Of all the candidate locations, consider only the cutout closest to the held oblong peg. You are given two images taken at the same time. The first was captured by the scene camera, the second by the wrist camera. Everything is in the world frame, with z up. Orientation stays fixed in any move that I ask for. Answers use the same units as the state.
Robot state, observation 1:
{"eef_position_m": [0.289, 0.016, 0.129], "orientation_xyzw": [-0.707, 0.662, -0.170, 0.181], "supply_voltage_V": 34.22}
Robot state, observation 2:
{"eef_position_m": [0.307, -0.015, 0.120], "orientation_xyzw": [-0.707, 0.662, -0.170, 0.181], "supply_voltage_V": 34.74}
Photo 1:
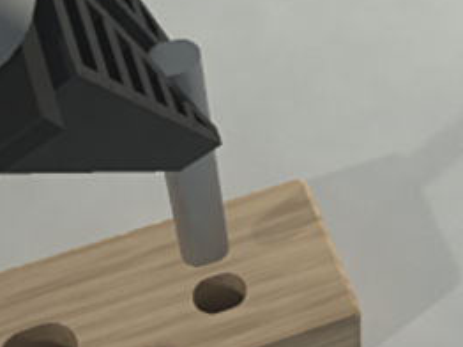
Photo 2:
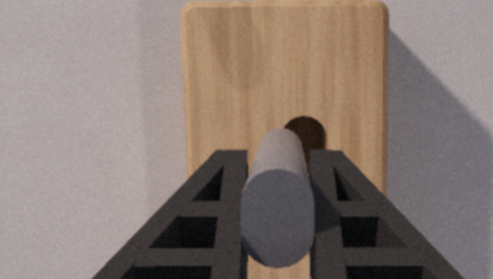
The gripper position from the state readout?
[0.307, -0.015, 0.120]

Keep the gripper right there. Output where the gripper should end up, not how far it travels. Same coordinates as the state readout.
[0.307, -0.015, 0.120]
